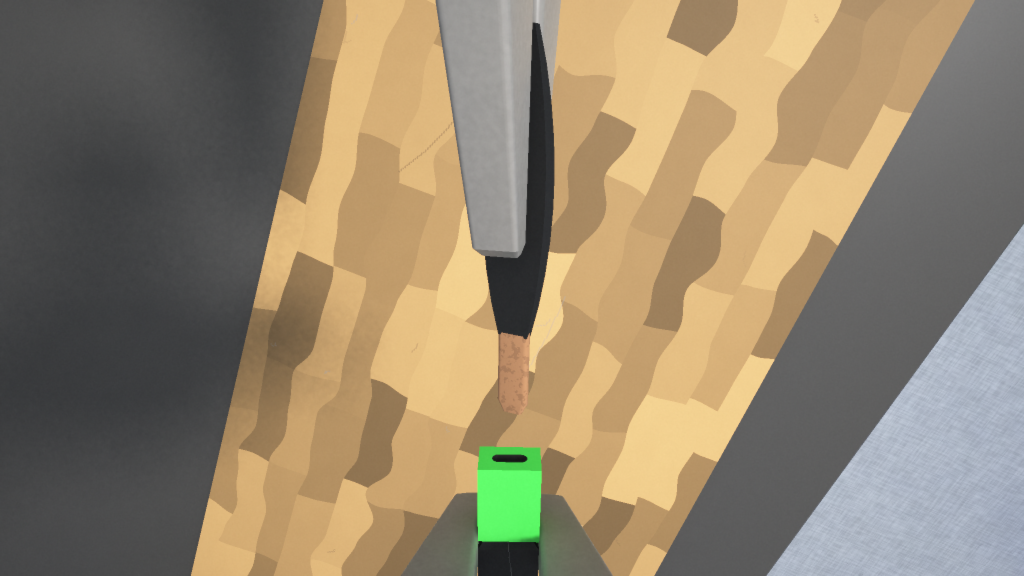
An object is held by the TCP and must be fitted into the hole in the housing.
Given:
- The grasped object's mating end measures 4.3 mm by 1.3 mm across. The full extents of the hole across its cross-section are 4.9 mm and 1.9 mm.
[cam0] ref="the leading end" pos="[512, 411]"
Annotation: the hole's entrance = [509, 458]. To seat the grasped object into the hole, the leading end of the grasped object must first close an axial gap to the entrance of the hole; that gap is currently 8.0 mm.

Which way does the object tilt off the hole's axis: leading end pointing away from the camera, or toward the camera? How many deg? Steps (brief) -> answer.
If it were straight, the object would be seen about 60° from end-on
It's seen about 63° from end-on
Its back end leans 63 - 60 = 3° away from the camera, so its leading end points toward the camera
Answer: 3° toward
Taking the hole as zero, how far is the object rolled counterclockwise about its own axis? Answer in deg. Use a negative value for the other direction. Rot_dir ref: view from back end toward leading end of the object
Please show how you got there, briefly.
Across its leading end, its midline runs from [503, 409] to [521, 414]
Matched to the hole, that would run from [502, 411] to [522, 412]
So it's rolled about 26° clockwise
Answer: -26
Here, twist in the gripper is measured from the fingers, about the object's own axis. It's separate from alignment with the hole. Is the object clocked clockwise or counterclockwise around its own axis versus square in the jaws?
Clockwise
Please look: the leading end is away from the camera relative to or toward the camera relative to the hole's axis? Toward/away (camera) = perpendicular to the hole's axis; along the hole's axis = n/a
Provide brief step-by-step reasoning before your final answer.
Leading end at [512, 411], hole at [509, 458]
Gap along the axis ≈ 8.0 mm
Pushed straight in, it lands at [511, 463]
Its miss has a component of 5.1 px toward the camera
Scale that way ≈ 4.24 px/mm
Offset = 5.1 / 4.24 = 1.2 mm
Answer: Toward
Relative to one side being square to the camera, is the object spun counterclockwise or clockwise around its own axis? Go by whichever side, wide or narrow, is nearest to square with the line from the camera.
Clockwise
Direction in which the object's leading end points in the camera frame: [-0.02, 0.96, 0.29]
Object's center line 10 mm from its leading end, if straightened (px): [513, 342]
